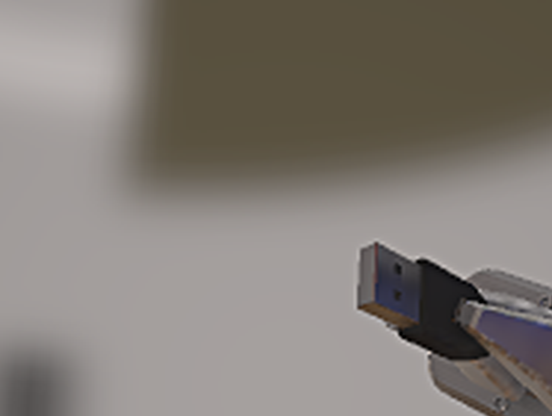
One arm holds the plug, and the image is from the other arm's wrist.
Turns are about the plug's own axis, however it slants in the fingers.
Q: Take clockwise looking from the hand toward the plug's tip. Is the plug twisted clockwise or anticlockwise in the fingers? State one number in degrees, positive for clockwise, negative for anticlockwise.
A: 31
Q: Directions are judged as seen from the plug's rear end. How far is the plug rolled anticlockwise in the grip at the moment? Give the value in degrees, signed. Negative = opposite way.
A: -31
